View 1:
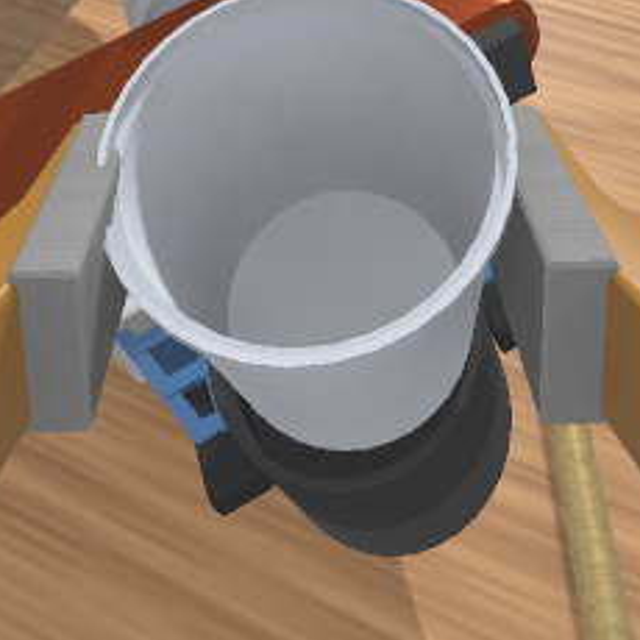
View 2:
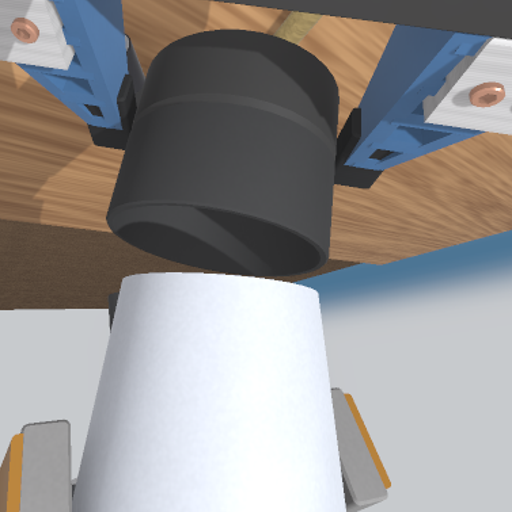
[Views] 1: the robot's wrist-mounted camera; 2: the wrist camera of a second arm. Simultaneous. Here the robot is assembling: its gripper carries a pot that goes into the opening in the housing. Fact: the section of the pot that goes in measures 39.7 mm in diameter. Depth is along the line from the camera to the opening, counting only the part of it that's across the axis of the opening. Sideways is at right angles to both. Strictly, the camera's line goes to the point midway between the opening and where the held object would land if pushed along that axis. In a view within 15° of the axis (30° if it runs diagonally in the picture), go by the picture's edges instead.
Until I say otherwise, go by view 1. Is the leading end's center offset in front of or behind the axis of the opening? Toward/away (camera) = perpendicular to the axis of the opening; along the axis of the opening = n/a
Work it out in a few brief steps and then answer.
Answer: View 1: leading end at (345,305), opening at (339,324)
View 2: leading end at (218,289), opening at (213,246)
Let g be the gap along the axis, d the offset away from view 1's camera, and s the offset to the right in view 1
s ≈ 2.3 mm
In view 1 it looks 1.7 mm out along the axis: 0.44 g + 0.9 d - 0.01 s = 1.7
In view 2 it looks 8.5 mm out along the axis: 0.96 g - 0.27 d - 0.03 s = 8.5
Solving: g = 8.3 mm, d = -2.2 mm
=> In front
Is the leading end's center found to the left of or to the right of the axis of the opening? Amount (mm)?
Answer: Right, 2.3 mm
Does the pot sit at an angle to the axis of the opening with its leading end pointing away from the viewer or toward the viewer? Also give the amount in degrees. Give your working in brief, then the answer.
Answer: If it were straight, the pot would be seen about 26° from end-on
It's seen about 23° from end-on
Its tail end leans 26 - 23 = 3° toward the viewer, so its leading end points away from the viewer
=> Away, 3°
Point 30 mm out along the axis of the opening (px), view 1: (288,238)
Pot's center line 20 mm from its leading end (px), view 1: (329,245)
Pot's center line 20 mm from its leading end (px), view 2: (212,395)
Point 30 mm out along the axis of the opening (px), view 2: (185,401)
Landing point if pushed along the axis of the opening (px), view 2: (224,250)
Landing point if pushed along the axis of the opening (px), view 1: (357,326)
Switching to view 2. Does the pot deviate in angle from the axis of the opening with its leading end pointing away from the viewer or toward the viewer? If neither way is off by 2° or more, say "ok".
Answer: Toward
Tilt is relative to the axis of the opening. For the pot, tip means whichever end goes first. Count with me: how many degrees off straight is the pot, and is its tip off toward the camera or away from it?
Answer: 3 degrees, toward the camera.
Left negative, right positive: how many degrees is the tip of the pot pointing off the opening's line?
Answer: -7°
